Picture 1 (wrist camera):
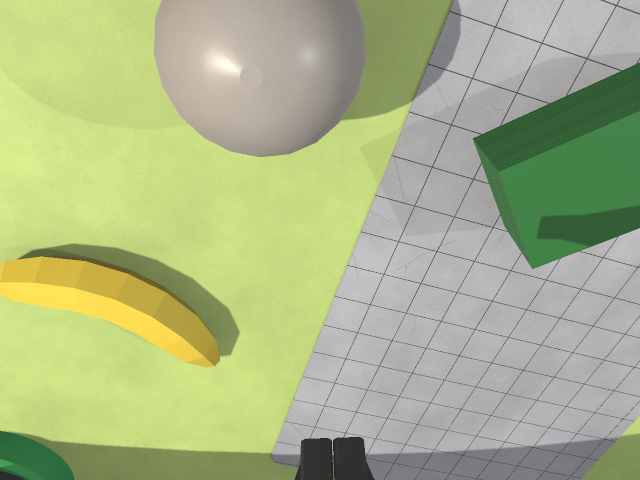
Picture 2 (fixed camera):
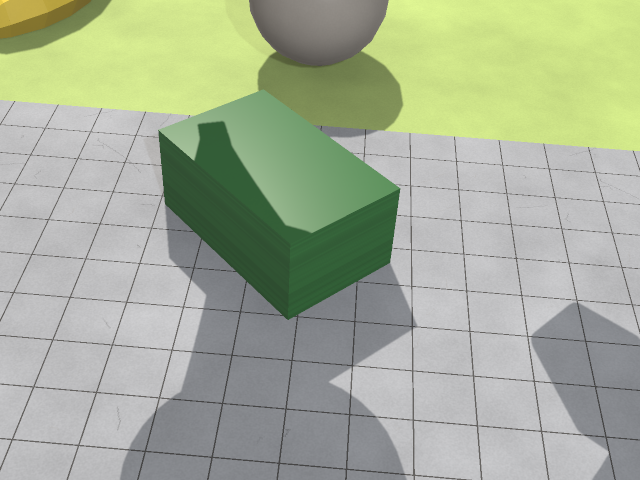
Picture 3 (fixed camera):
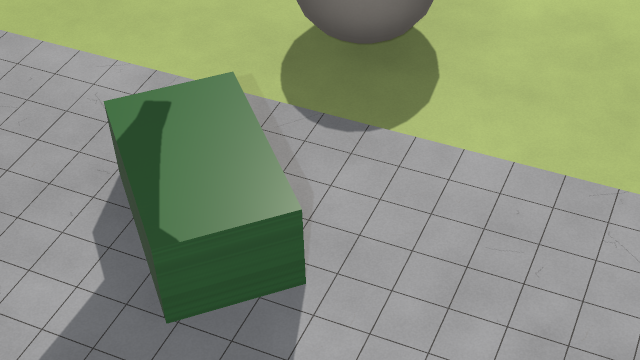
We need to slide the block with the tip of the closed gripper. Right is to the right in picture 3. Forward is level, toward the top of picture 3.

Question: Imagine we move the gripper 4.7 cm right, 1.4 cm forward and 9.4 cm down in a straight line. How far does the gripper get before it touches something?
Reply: About 8.8 cm
